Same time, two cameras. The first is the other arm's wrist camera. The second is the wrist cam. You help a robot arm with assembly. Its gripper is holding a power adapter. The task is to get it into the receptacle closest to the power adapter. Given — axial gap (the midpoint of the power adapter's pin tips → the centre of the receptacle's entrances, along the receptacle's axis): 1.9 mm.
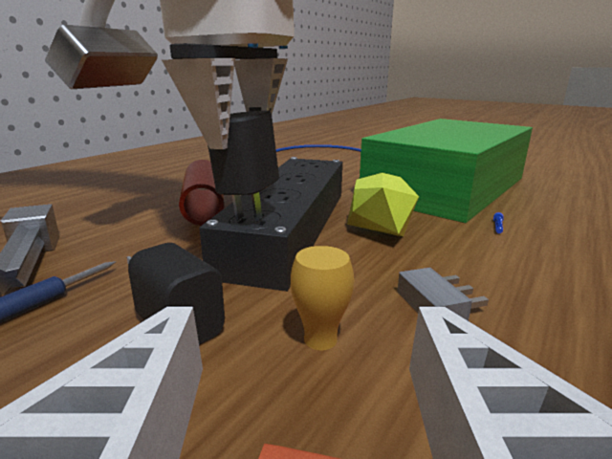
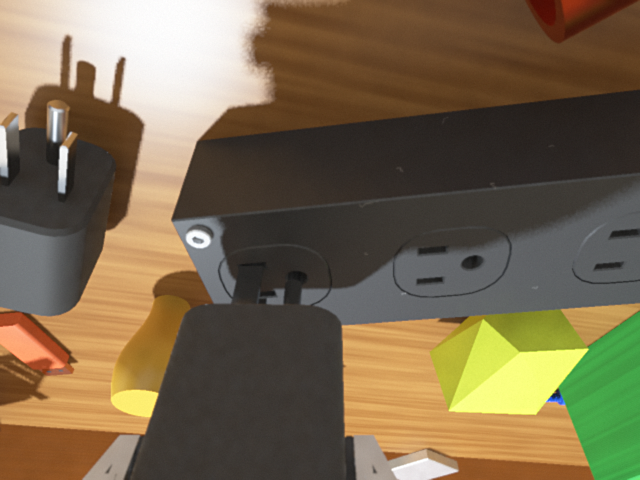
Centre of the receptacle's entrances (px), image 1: [255, 218]
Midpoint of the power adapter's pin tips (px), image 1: [253, 216]
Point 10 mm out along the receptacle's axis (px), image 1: [254, 202]
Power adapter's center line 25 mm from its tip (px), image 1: [247, 175]
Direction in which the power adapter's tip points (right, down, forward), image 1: [0.09, 0.93, 0.36]
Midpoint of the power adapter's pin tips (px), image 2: [272, 283]
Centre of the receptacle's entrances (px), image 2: [276, 280]
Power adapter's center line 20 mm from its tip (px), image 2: [264, 343]
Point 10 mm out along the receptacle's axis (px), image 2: [273, 309]
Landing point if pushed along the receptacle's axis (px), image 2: [272, 278]
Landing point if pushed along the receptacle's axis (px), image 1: [253, 219]

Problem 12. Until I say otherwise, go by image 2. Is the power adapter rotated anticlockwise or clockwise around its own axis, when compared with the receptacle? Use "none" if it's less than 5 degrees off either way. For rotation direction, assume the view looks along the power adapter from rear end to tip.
Clockwise

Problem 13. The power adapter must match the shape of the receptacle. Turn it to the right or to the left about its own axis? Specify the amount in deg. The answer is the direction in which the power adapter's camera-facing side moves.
Left, 7 degrees

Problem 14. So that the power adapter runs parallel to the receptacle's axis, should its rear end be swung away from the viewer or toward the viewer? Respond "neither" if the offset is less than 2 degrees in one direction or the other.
Away

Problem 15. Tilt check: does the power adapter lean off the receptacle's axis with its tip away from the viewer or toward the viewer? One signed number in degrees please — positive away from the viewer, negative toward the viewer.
6

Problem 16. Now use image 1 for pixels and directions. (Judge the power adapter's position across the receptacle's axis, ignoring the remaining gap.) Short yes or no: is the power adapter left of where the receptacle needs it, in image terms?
Yes

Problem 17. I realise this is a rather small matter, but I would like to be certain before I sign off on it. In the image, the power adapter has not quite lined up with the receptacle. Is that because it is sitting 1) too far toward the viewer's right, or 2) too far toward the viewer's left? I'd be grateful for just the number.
2

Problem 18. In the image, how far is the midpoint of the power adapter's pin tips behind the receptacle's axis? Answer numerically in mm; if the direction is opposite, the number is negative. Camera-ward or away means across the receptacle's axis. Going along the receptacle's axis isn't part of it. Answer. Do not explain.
-0.4
